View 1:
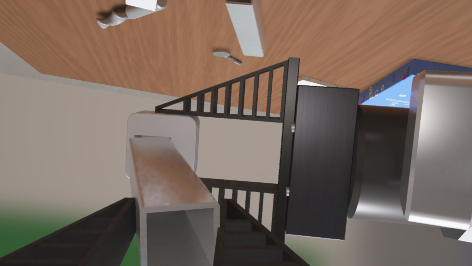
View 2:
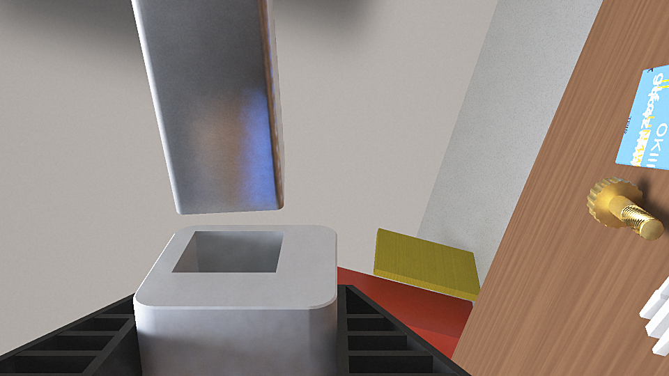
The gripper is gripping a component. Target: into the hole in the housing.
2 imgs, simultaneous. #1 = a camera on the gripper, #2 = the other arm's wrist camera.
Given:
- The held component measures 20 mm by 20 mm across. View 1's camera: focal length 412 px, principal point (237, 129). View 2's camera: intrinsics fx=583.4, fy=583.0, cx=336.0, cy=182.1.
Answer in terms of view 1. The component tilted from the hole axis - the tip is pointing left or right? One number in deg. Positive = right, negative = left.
-15.9

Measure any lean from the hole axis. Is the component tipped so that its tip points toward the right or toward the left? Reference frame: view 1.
Its tip points toward the left.

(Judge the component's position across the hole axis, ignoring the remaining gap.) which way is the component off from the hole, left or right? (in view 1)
right

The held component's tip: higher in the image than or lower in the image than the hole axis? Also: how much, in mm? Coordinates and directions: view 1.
1.5 mm higher

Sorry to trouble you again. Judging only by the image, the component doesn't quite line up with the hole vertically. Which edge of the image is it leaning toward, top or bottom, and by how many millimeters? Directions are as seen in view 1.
Top, 1.5 mm

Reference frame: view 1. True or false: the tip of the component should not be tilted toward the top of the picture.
True

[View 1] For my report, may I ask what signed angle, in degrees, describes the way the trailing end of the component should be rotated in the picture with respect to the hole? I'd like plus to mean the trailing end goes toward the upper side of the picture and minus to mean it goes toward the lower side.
+2.0°

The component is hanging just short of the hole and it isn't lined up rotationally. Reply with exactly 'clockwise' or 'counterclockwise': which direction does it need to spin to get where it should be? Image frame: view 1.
clockwise

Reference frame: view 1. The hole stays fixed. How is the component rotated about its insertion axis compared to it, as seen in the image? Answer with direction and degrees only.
counterclockwise 3.4 degrees

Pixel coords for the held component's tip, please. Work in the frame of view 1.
(149, 156)

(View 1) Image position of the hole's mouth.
(151, 154)

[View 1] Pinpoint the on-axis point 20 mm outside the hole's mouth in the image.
(143, 161)

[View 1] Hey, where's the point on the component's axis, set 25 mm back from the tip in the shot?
(153, 168)

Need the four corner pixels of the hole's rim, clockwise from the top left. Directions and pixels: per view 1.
(133, 134), (171, 137), (169, 174), (132, 171)

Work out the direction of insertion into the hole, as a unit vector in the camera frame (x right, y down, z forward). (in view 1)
[0.00, -0.10, 0.99]

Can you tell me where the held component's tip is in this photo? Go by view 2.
(234, 181)

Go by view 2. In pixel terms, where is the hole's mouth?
(232, 250)

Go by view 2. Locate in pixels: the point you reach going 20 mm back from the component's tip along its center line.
(221, 90)

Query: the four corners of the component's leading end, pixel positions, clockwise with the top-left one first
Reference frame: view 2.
(191, 157), (285, 153), (283, 209), (175, 215)

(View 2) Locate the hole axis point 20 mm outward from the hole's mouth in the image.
(226, 159)

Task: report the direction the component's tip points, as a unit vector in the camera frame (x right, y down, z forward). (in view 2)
[0.02, 0.82, 0.57]

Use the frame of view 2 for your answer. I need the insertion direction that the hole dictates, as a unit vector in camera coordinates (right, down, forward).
[0.00, 0.95, 0.32]

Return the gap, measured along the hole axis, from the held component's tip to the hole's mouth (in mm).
15.9

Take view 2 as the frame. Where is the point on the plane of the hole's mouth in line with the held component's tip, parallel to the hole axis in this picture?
(238, 254)

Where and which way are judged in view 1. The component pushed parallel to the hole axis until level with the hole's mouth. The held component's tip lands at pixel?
(155, 151)

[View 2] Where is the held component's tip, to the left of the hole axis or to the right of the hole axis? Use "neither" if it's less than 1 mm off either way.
Right
